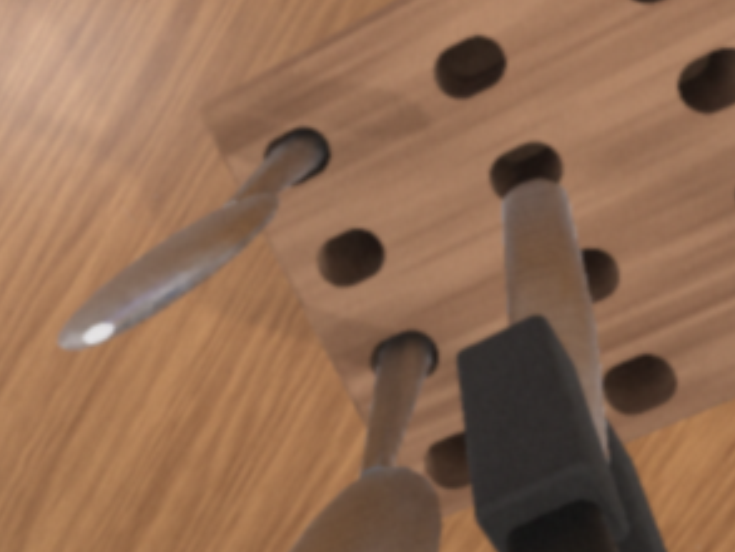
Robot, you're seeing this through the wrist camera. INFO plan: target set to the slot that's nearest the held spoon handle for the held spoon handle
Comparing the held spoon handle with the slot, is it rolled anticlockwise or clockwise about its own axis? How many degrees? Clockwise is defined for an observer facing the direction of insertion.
8 degrees clockwise
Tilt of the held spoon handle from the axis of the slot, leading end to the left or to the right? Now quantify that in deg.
2 degrees left
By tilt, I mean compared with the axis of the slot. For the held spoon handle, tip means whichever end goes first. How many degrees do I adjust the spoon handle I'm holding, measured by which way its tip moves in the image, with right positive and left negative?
2°
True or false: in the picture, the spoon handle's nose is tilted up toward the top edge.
True
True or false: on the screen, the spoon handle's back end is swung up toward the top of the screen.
False
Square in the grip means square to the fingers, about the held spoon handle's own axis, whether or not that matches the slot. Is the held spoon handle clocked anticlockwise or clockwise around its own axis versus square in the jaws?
clockwise
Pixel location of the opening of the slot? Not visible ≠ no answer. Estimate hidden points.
(525, 173)
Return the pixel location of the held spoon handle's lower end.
(533, 192)
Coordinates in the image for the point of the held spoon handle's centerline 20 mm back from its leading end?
(542, 259)
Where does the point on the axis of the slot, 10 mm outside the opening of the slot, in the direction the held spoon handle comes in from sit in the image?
(527, 187)
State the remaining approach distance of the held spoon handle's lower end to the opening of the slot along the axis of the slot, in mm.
Hard to tell when looking along the axis: probably 14 to 30 mm. A side view would help.
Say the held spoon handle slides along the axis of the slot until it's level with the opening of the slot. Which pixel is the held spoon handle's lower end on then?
(529, 165)
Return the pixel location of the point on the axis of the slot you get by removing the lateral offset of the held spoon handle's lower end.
(529, 200)
